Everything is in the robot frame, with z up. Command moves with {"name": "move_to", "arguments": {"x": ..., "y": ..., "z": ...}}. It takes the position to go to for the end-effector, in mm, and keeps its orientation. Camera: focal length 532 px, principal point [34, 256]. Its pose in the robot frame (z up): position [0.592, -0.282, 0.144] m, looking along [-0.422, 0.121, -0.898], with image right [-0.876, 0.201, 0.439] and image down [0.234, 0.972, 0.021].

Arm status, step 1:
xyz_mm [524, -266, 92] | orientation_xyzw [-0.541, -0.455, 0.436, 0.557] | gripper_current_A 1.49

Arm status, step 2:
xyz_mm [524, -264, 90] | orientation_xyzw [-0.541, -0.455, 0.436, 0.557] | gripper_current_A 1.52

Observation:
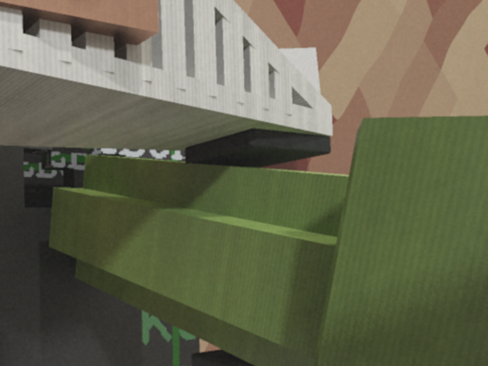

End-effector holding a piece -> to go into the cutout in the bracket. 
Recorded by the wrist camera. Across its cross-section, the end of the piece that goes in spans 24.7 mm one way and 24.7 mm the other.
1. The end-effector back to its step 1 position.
{"name": "move_to", "arguments": {"x": 524, "y": -266, "z": 92}}
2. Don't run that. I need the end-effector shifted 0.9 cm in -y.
{"name": "move_to", "arguments": {"x": 524, "y": -273, "z": 90}}
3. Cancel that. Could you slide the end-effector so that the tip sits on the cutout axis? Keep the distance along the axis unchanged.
{"name": "move_to", "arguments": {"x": 525, "y": -273, "z": 90}}
